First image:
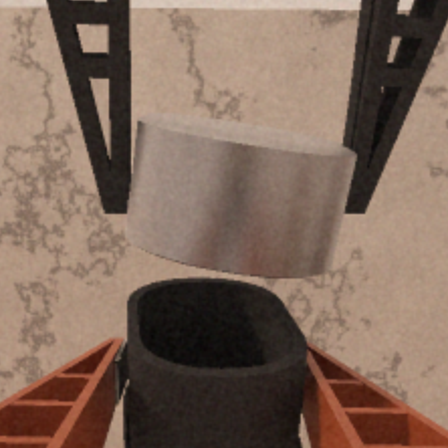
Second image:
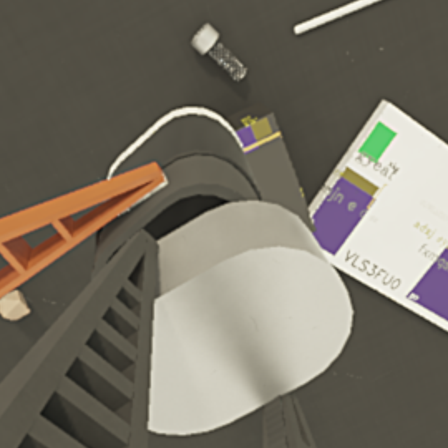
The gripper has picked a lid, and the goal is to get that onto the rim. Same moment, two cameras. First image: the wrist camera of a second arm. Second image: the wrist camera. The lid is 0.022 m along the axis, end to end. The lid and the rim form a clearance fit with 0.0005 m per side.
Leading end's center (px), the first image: [229, 235]
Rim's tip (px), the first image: [211, 318]
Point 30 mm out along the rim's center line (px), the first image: [217, 179]
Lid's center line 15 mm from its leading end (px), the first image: [240, 165]
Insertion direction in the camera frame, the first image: [-0.03, 0.93, 0.38]
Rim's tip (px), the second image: [180, 267]
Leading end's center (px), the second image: [210, 295]
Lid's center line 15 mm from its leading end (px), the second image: [220, 331]
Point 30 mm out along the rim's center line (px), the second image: [184, 327]
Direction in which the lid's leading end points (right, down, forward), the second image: [-0.18, -0.58, 0.79]
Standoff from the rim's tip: 17 mm
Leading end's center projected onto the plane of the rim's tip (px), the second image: [205, 265]
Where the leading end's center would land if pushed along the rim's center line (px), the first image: [225, 308]
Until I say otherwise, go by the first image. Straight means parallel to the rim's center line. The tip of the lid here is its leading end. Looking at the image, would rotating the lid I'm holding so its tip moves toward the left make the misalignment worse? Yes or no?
Yes
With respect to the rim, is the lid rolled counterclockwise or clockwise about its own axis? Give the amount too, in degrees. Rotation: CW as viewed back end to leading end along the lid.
11° clockwise
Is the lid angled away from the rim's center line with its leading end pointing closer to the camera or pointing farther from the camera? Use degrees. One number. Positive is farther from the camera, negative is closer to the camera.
-3
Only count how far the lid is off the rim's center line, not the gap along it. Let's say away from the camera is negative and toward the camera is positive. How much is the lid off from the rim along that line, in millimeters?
-6 mm
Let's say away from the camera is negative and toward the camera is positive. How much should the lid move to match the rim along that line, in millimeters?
+6 mm
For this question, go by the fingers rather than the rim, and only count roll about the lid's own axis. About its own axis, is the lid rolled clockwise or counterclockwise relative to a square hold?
Clockwise
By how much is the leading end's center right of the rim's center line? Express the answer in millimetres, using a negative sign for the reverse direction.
3
